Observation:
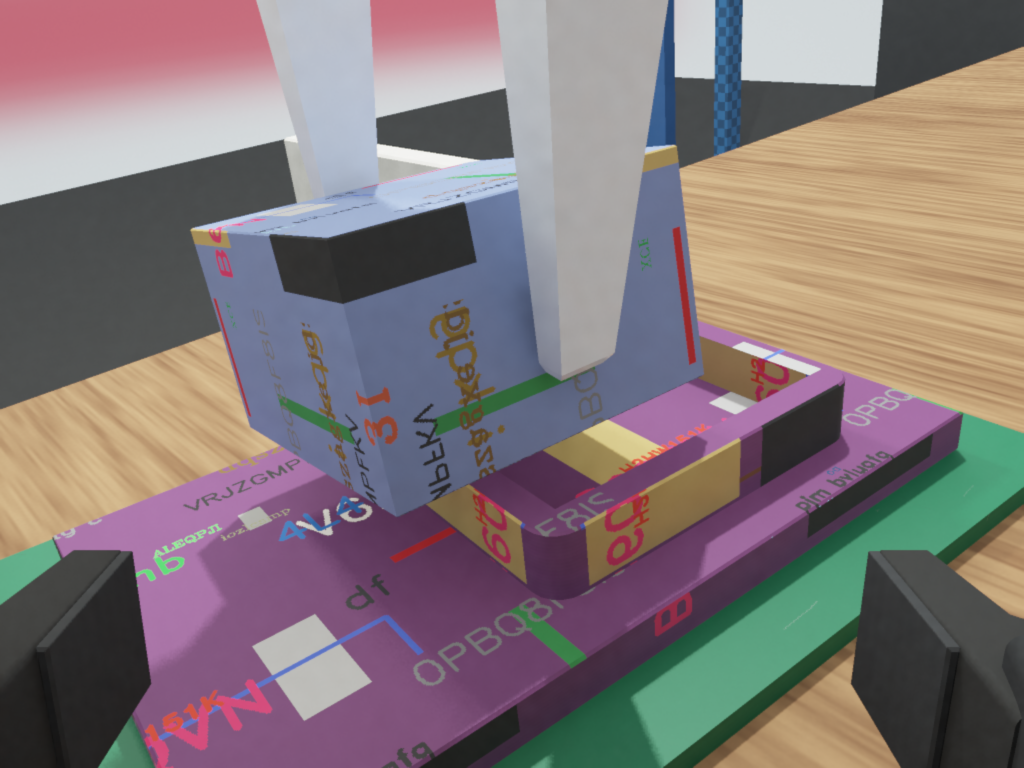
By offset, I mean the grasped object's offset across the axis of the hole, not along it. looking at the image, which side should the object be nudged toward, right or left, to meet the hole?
right
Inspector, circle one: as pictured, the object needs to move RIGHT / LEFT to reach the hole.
Right
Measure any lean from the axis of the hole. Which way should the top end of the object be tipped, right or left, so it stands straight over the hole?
It should be tipped right.
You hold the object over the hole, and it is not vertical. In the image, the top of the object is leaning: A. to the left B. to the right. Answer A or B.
A
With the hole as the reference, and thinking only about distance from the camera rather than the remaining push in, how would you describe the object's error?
Closer to the camera than the target
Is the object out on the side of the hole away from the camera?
No
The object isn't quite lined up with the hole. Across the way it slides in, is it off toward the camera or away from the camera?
toward
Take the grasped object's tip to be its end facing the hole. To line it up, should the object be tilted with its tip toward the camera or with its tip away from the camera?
Tilt it 8° with its tip away from the camera.
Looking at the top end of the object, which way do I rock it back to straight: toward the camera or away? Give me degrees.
Toward the camera, 8°
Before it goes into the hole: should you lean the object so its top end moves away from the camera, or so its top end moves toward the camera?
toward
